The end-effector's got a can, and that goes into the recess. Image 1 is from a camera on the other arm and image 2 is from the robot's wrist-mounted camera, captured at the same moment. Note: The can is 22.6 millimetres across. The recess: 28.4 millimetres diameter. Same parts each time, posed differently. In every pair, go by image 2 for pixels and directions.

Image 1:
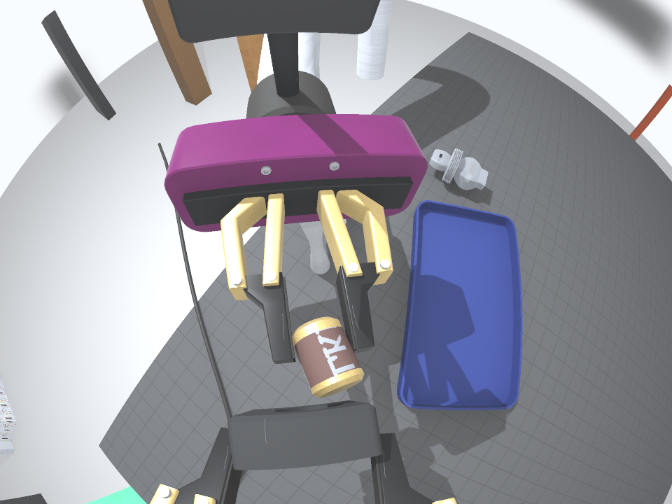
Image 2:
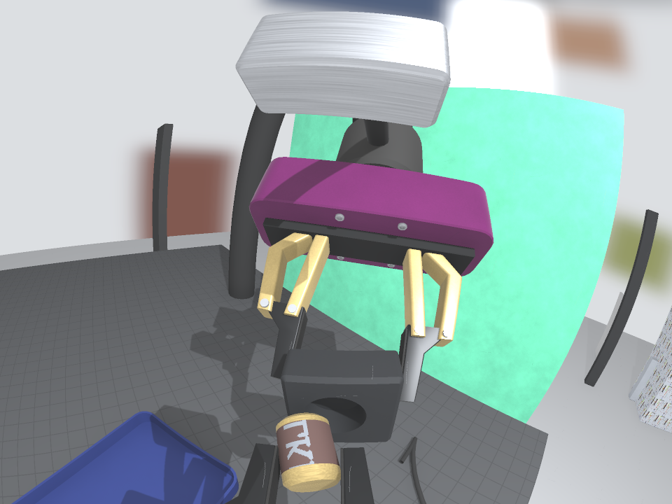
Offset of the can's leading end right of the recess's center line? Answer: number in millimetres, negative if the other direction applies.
-14
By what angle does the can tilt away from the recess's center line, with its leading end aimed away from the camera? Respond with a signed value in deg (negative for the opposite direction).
-6.8
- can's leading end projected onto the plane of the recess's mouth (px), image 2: (303, 412)
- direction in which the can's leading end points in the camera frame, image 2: [-0.21, -0.47, 0.86]
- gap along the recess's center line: 6 mm

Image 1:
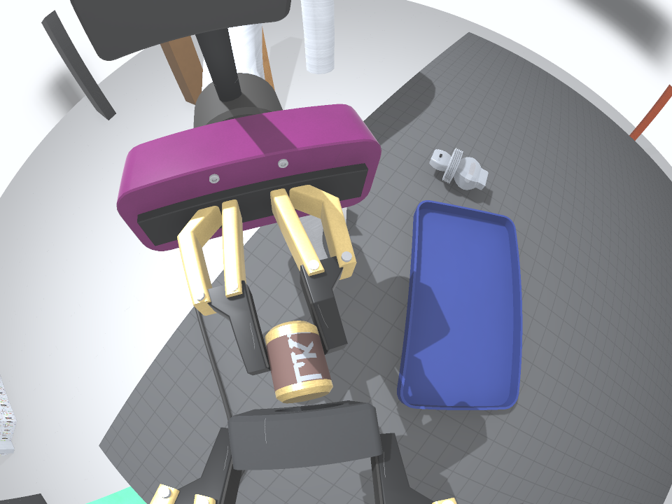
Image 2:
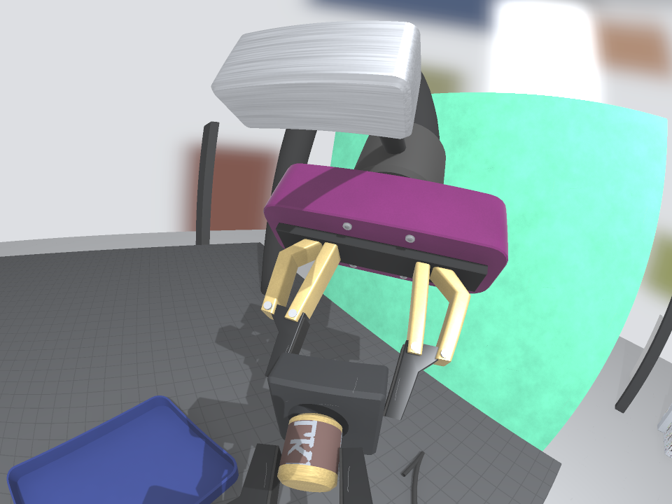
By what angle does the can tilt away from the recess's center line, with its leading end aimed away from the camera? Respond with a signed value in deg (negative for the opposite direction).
-7.3
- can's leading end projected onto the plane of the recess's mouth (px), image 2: (318, 415)
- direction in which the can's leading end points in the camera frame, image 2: [0.09, -0.48, 0.87]
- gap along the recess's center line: 4 mm

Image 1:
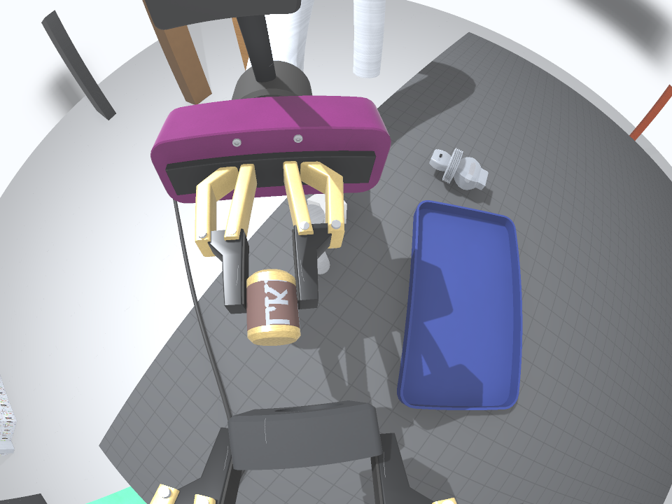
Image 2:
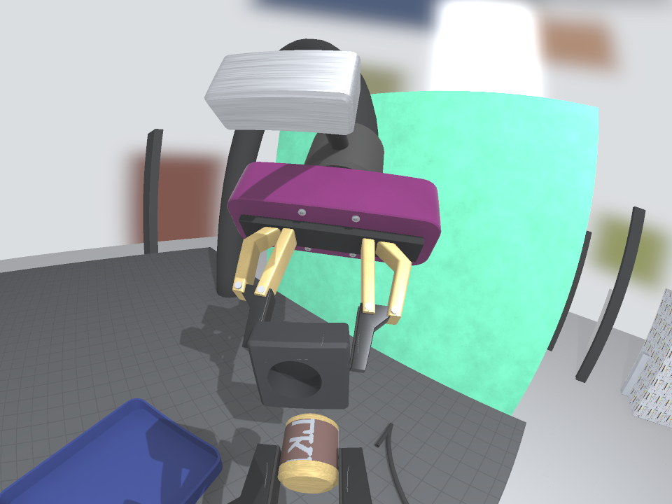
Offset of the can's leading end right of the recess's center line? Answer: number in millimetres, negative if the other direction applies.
11
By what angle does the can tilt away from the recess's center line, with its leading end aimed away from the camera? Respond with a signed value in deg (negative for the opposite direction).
-0.8
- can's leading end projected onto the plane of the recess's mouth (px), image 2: (316, 379)
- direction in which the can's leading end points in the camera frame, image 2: [0.00, -0.35, 0.94]
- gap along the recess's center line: 29 mm
